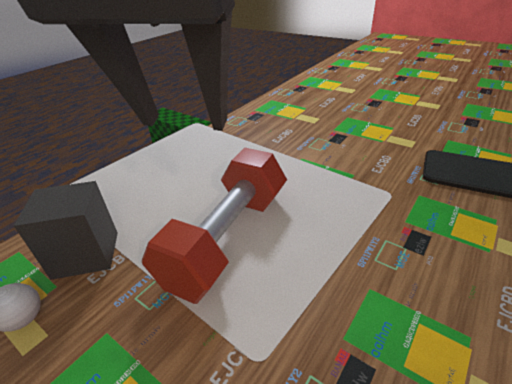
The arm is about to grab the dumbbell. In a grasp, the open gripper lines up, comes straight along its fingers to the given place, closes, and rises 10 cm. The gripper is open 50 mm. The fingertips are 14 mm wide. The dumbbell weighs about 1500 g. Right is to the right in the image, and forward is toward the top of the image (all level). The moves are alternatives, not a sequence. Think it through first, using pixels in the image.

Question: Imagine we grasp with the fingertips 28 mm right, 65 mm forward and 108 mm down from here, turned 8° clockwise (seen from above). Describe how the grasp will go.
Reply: Open fingertips: [218, 181] and [258, 190]
Their height above the table: 43 mm
Way in: clear.
The fingers overlap it by 3 mm from their tips.
They meet a corner or a slope.
That's too steep for friction to hold.
Answer: It slips out of the fingers as they lift.

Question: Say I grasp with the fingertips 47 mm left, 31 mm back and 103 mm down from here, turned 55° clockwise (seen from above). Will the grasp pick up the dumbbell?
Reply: Open fingertips: [144, 231] and [150, 270]
Their height above the table: 47 mm
Way in: clear.
The fingers overlap it by 12 mm from their tips.
They meet a corner or a slope.
That's too steep for friction to hold.
Answer: No.
